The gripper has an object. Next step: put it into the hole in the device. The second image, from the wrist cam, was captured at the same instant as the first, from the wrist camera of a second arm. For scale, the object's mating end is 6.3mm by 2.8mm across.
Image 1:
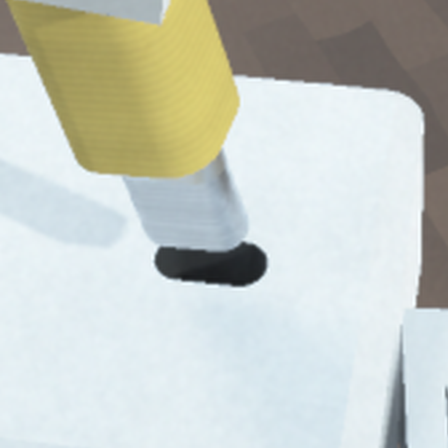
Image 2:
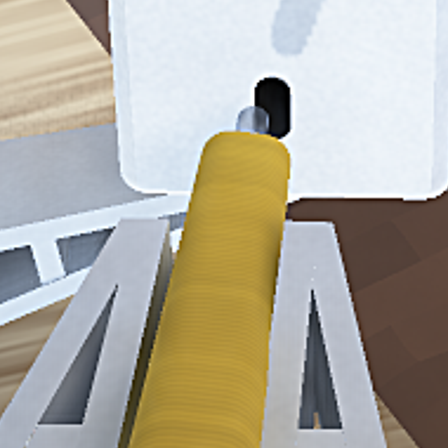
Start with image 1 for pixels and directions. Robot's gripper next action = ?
Tilt the object's tail end 11° right and 6° to the near side, pivoting on its tip. Twist it 8° counterclockwise, as seen from its tail end. Shift the object 1 mm right and 1 mm to the far side. Then slide it straight in.
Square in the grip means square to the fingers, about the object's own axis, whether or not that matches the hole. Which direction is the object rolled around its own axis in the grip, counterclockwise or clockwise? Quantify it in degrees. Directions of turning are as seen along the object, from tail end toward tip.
Clockwise, 8°
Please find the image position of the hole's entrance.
(210, 260)
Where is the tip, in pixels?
(198, 230)
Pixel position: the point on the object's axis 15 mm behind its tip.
(120, 31)
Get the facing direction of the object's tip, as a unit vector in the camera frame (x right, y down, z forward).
[0.22, 0.80, 0.56]
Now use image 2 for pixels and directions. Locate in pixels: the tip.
(250, 138)
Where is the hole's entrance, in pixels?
(272, 108)
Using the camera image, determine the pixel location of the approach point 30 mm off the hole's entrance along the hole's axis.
(229, 356)
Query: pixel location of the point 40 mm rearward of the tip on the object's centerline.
(201, 417)
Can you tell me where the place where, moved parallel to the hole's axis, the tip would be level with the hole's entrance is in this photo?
(256, 107)
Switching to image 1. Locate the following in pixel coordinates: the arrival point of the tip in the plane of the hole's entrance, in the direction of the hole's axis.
(204, 281)
